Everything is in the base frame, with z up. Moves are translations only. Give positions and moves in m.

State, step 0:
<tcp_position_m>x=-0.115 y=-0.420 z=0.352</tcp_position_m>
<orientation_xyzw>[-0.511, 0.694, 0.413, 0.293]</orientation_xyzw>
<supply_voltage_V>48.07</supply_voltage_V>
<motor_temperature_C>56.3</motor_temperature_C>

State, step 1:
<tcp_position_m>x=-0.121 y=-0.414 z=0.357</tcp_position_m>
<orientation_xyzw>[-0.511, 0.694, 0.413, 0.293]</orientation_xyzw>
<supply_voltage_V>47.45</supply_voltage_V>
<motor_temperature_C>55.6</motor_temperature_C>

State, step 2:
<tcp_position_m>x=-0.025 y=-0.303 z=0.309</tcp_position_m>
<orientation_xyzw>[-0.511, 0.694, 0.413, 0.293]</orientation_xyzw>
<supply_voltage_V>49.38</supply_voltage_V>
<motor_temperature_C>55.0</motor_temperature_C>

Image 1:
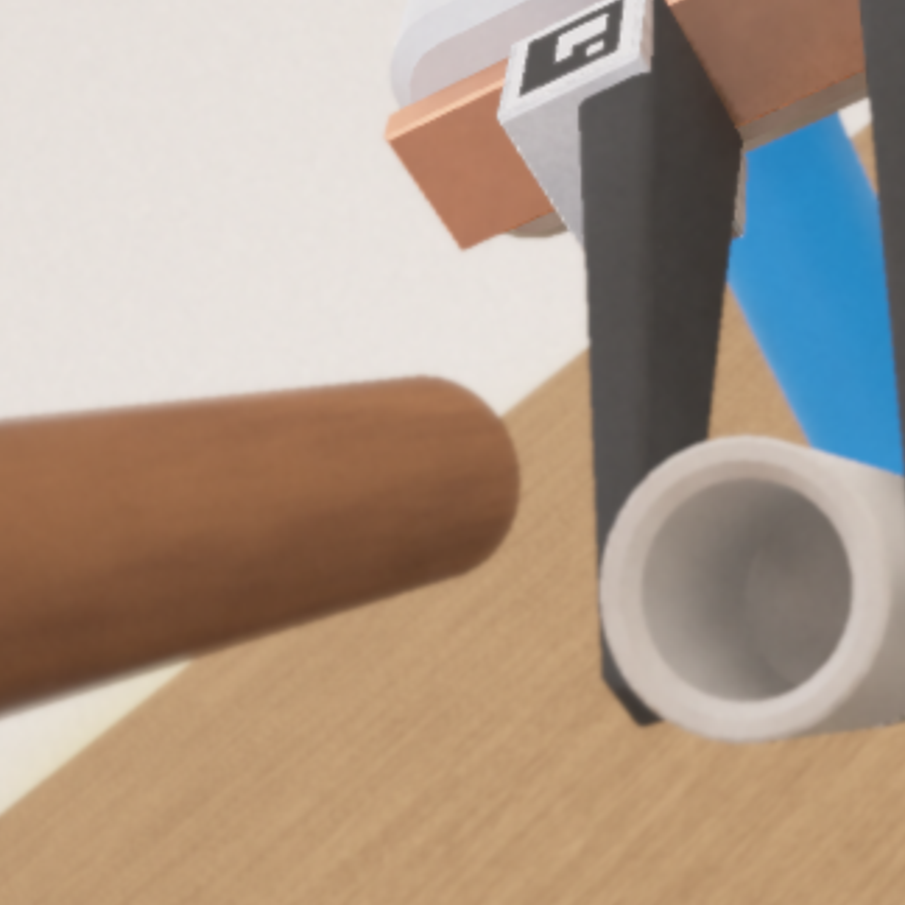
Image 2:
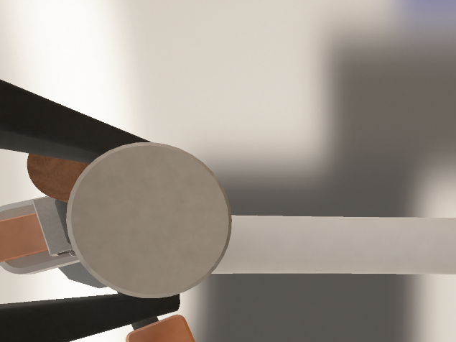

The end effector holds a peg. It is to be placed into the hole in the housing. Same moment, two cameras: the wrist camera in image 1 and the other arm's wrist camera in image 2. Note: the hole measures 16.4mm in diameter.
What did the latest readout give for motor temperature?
55.0 C
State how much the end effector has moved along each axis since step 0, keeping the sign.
x=0.090 y=0.117 z=-0.043
